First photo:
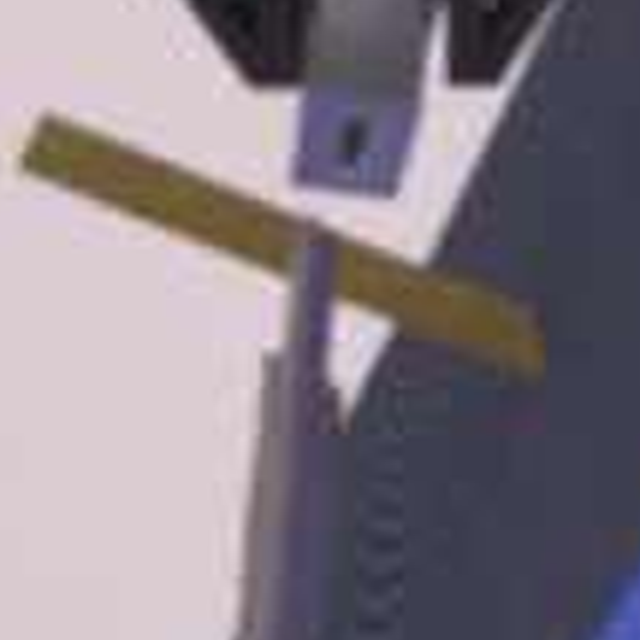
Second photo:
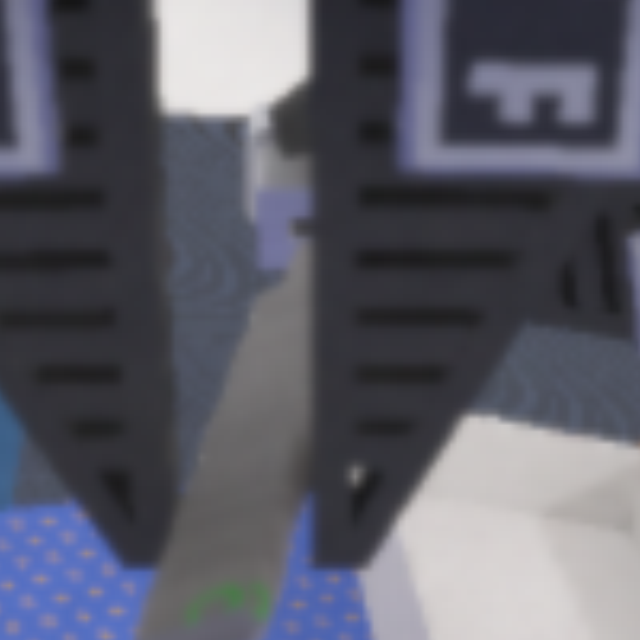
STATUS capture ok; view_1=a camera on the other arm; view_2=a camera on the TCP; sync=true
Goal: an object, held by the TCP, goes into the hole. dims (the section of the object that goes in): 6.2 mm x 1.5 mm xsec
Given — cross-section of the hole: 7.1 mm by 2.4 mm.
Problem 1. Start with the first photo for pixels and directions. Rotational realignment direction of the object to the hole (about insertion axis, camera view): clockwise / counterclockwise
clockwise
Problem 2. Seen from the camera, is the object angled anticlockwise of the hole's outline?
Yes
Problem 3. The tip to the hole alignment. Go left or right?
Right
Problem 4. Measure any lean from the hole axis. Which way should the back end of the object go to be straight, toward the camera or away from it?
Toward the camera, by 8°.
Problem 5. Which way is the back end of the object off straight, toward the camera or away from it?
Away from the camera, by 8°.
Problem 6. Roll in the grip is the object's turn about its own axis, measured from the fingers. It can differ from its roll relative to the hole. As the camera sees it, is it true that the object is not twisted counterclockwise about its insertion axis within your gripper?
No
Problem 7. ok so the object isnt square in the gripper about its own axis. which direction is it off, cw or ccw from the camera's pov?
ccw
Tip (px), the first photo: [319, 230]
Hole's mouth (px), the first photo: [353, 148]
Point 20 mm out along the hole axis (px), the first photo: [333, 361]
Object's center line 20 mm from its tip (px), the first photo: [295, 468]
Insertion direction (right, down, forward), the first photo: [0.05, -0.85, 0.52]
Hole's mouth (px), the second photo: [324, 228]
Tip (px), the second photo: [325, 242]
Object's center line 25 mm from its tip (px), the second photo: [289, 354]
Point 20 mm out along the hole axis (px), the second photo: [326, 309]
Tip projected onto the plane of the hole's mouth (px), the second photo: [324, 210]
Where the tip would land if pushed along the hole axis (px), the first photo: [328, 145]
